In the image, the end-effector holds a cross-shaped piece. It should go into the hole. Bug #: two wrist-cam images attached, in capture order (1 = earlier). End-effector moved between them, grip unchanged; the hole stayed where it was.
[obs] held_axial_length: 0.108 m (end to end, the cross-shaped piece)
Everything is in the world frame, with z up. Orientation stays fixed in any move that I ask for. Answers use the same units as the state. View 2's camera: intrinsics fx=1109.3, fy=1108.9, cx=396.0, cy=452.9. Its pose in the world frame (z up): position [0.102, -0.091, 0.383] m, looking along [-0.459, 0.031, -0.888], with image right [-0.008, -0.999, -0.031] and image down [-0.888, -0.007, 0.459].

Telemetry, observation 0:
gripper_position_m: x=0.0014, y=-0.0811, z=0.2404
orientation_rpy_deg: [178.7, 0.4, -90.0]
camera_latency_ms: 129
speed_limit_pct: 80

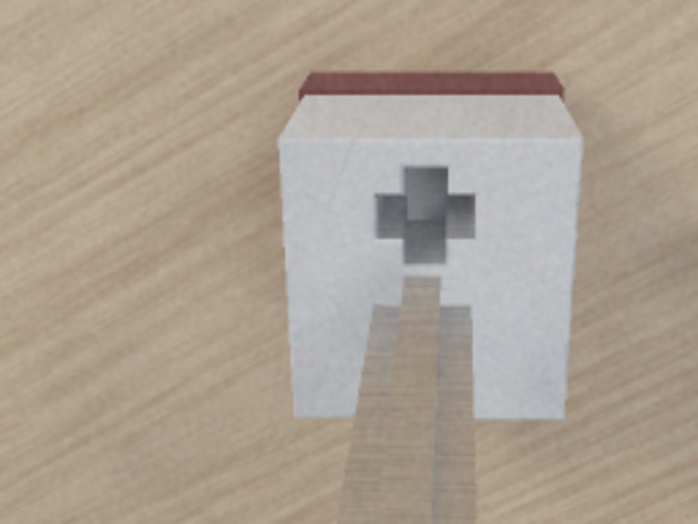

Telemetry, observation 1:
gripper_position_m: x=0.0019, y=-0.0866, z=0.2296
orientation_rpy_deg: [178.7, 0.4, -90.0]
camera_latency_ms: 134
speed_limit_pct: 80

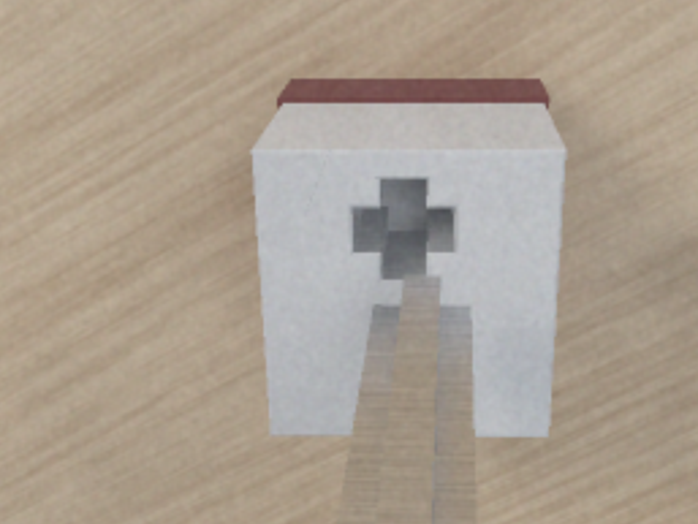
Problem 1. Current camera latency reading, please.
134 ms

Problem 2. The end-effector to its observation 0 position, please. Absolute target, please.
x=0.0014, y=-0.0811, z=0.2404
